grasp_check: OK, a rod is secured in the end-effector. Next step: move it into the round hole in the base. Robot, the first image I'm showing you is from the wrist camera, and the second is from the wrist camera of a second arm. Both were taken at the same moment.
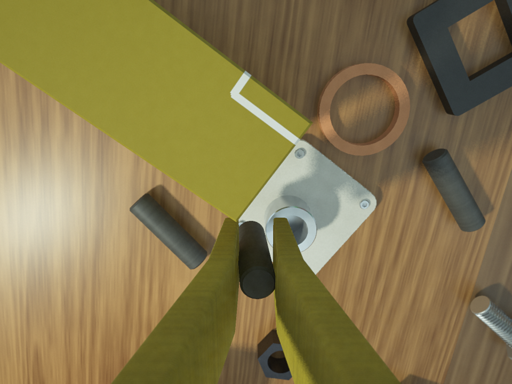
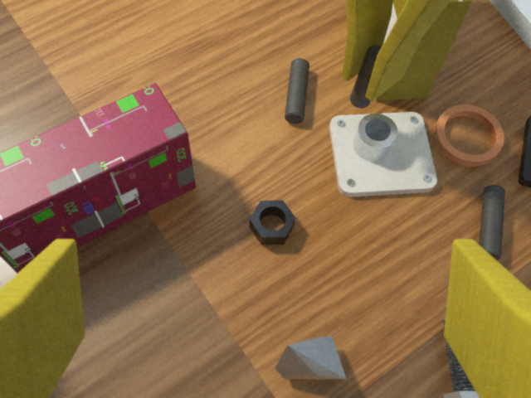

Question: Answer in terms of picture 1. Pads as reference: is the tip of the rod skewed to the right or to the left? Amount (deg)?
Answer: 4° left
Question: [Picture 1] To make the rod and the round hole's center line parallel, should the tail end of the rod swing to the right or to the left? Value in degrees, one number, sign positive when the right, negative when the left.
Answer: -3
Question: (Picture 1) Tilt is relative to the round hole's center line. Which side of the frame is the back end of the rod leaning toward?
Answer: Right
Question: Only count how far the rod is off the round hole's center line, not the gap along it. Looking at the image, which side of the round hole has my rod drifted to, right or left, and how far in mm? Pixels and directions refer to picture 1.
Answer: Left, 16 mm
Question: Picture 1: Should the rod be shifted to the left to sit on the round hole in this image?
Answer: No
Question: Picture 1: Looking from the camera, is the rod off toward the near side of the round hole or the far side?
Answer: Near side
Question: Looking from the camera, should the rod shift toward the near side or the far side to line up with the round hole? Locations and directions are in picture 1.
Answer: Far side
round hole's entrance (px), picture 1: x=291, y=231
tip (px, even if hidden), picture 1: x=250, y=233
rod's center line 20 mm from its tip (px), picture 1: x=254, y=256
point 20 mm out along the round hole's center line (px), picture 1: x=297, y=253
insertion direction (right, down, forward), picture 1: [-0.02, -0.29, 0.96]
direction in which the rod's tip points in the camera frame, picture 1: [-0.07, -0.28, 0.96]
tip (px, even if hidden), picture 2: x=359, y=100
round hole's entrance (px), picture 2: x=377, y=129
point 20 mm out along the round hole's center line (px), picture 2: x=386, y=106
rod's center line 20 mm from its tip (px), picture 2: x=369, y=76
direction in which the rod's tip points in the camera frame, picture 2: [-0.08, 0.41, 0.91]
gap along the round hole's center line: 6 mm
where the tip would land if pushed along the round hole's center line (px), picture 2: x=357, y=107
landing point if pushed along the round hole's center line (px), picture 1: x=250, y=226
